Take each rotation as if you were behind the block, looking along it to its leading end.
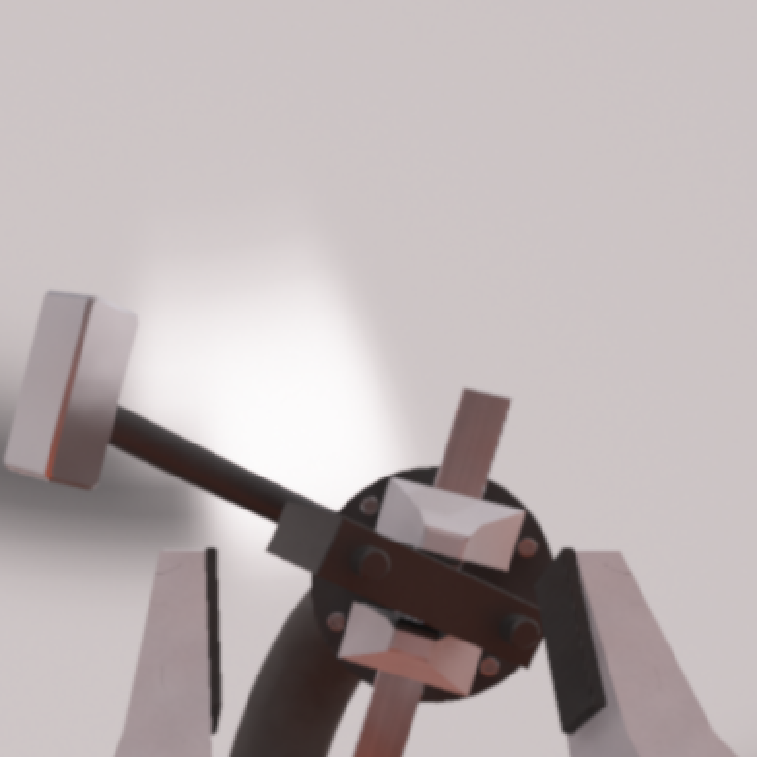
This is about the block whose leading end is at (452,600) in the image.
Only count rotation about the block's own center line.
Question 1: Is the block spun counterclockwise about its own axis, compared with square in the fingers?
Yes

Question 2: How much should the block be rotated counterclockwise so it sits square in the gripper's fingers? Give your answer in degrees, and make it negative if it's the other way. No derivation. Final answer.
-9
